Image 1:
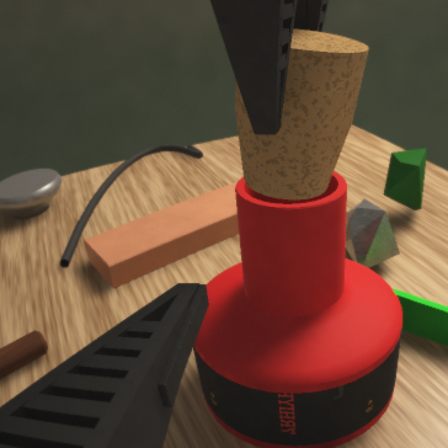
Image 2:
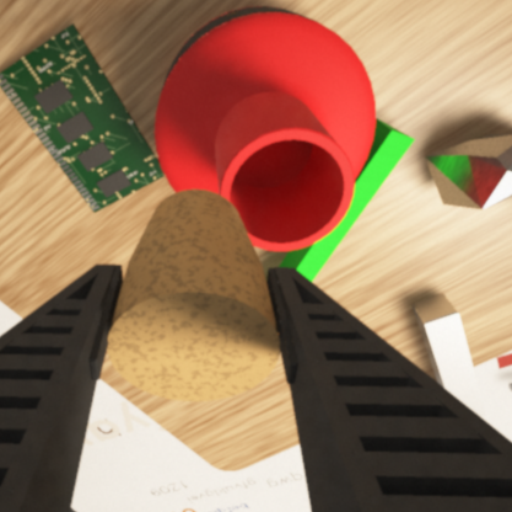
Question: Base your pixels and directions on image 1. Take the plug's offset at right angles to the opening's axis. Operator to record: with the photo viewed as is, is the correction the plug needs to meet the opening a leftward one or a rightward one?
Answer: Rightward
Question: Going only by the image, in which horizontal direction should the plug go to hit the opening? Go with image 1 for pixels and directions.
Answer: Rightward
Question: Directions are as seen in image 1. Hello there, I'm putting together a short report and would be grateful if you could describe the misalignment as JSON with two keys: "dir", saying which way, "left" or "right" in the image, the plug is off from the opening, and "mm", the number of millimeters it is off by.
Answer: {"dir": "left", "mm": 1.4}
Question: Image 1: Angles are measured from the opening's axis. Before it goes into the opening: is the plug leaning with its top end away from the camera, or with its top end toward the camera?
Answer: toward
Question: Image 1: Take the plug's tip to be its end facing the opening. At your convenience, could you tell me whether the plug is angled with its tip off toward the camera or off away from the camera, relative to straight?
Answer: Away
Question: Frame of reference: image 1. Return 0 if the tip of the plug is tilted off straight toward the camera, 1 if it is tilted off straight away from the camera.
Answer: 1
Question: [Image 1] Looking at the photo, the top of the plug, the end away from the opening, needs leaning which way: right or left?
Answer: left
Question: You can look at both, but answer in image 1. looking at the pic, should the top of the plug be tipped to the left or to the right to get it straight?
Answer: left
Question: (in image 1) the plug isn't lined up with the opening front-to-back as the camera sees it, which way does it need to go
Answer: back, away from the camera
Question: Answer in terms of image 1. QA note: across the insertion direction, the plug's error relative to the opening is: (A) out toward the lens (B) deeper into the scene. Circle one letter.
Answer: A
